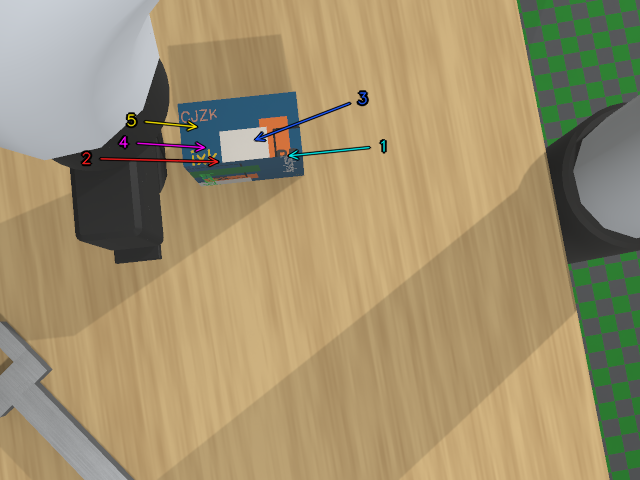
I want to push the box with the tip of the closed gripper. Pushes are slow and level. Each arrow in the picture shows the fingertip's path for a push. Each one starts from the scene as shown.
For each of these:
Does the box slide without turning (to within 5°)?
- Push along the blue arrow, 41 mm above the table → Yes.
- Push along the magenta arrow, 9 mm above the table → Yes.
